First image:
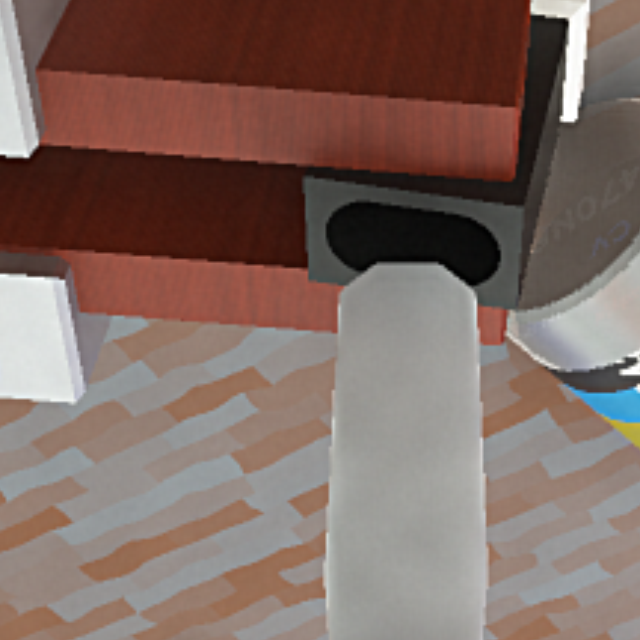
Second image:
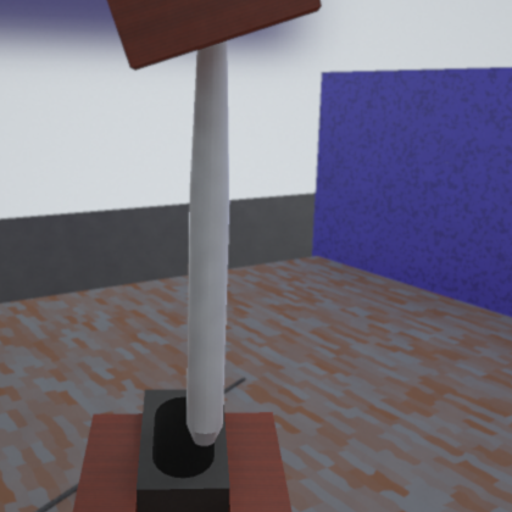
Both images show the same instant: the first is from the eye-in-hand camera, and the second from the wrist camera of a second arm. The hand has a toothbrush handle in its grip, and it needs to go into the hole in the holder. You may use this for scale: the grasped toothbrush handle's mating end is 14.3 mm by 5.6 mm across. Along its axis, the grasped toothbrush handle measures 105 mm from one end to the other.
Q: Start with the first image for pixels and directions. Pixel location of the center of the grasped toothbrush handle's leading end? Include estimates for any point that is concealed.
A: (408, 275)
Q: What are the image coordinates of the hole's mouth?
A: (412, 245)
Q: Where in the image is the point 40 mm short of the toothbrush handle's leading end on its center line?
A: (406, 579)
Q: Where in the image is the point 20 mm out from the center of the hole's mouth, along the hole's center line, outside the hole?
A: (370, 377)
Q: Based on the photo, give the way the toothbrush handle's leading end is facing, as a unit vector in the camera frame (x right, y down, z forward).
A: [-0.05, -0.68, 0.73]
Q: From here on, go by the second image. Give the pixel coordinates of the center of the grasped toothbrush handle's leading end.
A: (203, 430)
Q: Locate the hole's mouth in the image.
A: (183, 434)
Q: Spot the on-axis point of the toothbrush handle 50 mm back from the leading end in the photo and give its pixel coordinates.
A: (210, 125)
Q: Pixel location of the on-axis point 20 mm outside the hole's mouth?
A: (184, 336)
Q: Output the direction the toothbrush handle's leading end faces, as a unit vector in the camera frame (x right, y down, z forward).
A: [-0.03, 0.95, 0.30]
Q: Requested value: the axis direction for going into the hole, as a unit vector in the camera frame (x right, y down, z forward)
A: [-0.04, 0.87, 0.48]
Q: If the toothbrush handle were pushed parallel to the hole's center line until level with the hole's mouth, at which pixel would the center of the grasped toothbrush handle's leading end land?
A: (203, 435)
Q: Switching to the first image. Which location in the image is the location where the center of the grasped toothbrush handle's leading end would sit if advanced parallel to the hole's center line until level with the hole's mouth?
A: (410, 269)
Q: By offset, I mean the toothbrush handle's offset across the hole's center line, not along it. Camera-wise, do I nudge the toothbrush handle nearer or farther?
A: nearer
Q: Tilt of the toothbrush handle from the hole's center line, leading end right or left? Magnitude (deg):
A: Left, 11°
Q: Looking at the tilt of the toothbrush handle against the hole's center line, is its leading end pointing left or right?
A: Left
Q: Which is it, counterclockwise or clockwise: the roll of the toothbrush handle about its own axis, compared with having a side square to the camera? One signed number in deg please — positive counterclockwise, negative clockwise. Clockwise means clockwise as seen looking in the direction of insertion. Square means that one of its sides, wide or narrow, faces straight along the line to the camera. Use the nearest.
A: 0
